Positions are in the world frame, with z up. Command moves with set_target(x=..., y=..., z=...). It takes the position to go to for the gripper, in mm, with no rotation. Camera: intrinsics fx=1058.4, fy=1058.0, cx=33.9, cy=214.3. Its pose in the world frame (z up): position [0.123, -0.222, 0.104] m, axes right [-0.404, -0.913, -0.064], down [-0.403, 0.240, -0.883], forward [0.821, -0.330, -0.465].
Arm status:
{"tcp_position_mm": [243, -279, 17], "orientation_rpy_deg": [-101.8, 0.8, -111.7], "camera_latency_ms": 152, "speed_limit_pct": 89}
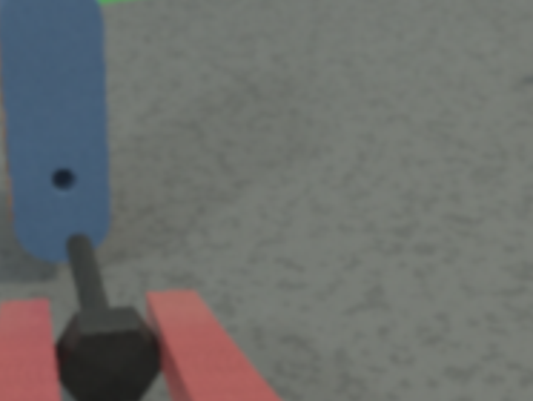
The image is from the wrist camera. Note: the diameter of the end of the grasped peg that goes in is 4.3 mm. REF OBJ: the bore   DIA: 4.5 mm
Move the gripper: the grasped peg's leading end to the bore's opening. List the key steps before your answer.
Now at [243, -279, 17]
Move by [19, -6, 2]
x: 243 + 19 = 262
y: -279 - 6 = -285
z: 17 + 2 = 19
So: set_target(x=262, y=-285, z=19)
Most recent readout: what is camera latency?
152 ms
